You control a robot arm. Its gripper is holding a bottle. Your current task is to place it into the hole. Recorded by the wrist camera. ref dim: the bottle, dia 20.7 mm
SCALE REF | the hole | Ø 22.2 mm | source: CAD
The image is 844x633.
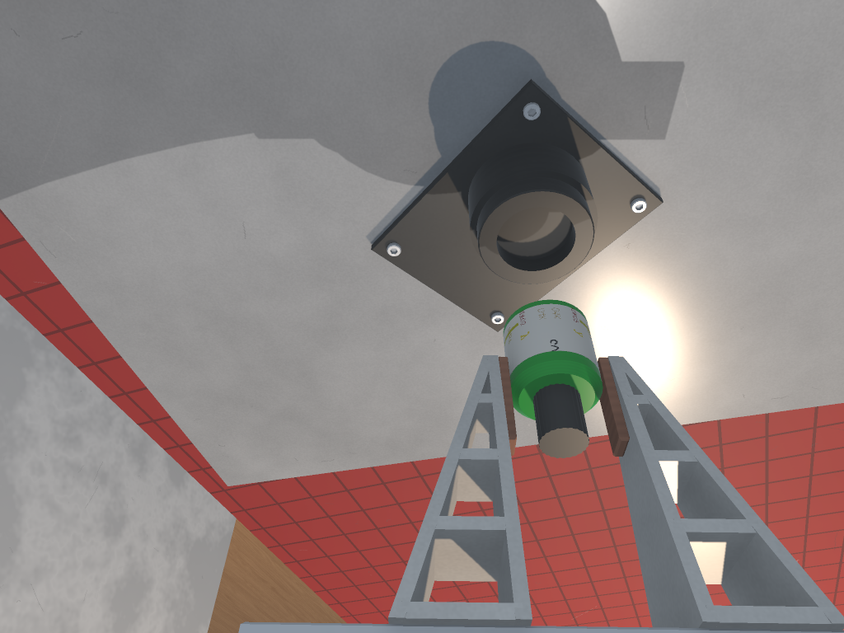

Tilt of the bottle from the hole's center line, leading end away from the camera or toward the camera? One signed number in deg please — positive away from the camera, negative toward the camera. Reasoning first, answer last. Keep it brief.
If it were straight, the bottle would be seen about 44° from end-on
It's seen about 43° from end-on
Its back end leans 44 - 43 = 1° toward the camera, so its leading end points away from the camera
Answer: 1
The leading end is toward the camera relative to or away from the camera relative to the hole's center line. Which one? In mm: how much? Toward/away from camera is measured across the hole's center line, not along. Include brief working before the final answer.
Leading end at (544, 326), hole at (535, 240)
Gap along the axis ≈ 32.1 mm
Pushed straight in, it lands at (530, 249)
Its miss has a component of 7.6 px away from the camera
Scale that way ≈ 2.82 px/mm
Offset = 7.6 / 2.82 = 2.7 mm
Answer: away, 2.7 mm
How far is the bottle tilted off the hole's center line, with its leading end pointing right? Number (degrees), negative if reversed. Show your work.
Leading end at (544, 326)
30 mm back along its center line: (560, 420)
If it were straight, that would be at (561, 422)
The difference has a component of 1.2 px left
At about 4.74 px/mm, that's 1.2 / 4.74 = 0.3 mm
Its back end leans asin(0.3 / 30) = 1° that way, so its leading end points right
Answer: 1
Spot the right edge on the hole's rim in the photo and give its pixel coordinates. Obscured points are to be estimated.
(575, 232)
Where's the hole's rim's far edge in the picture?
(541, 270)
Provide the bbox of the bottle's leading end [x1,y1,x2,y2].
[511, 300, 578, 350]
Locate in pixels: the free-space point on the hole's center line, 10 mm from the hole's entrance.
(540, 262)
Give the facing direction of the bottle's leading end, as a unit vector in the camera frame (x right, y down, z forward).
[0.03, -0.67, 0.74]
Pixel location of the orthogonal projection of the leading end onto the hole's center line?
(550, 317)
